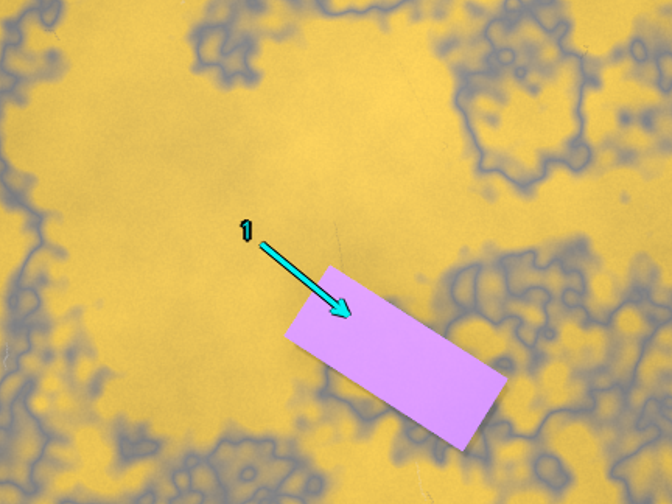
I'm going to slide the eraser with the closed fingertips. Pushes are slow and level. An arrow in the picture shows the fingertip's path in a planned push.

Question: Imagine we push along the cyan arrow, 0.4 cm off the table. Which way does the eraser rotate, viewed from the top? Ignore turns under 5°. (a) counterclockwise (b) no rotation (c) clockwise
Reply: b

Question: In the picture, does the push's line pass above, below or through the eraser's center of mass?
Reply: Through it

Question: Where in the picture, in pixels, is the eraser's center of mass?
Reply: (395, 356)
